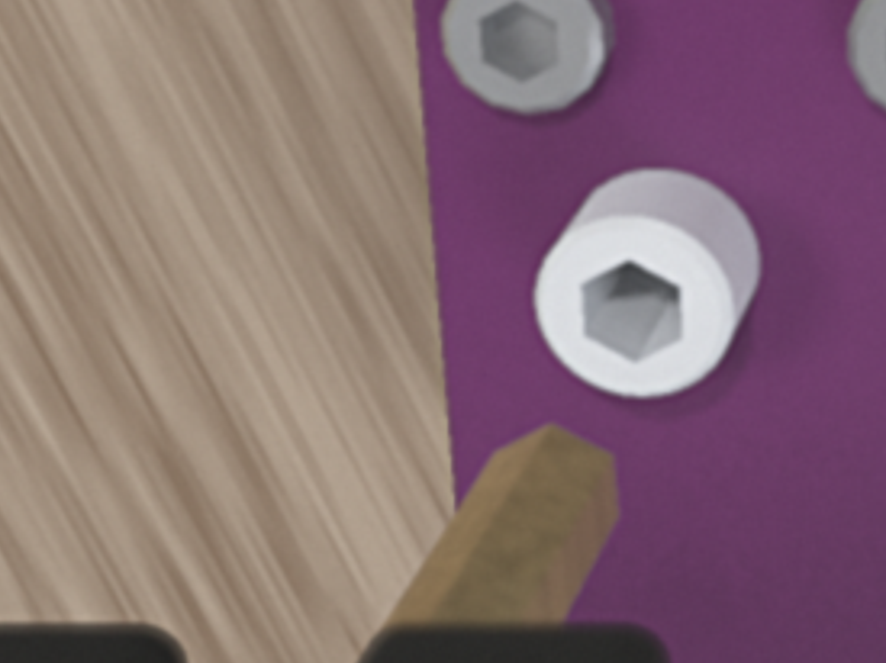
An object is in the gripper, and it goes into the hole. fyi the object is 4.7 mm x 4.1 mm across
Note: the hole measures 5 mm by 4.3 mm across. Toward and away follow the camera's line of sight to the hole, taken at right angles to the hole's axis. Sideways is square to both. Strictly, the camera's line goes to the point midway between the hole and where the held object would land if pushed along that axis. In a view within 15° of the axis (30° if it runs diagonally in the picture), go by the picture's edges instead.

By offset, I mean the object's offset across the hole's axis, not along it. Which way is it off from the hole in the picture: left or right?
Right

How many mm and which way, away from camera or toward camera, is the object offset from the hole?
5 mm toward the camera.

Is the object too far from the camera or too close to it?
Too close to the camera, by 5 mm.
